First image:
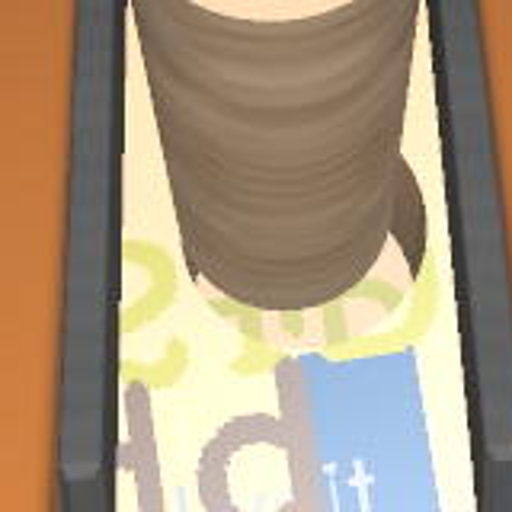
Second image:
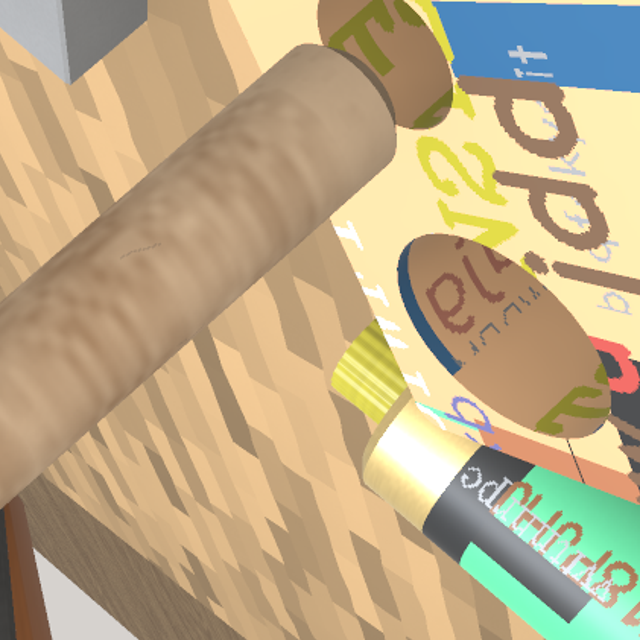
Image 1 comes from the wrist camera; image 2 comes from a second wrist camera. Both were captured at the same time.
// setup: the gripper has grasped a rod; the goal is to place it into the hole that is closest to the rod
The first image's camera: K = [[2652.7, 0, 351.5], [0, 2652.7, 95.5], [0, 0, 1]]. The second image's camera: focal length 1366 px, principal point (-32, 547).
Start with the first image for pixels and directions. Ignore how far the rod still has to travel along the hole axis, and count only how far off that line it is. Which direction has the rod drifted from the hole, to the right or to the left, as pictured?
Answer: It has drifted to the left.

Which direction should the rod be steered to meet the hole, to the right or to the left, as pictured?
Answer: It should be steered to the right.
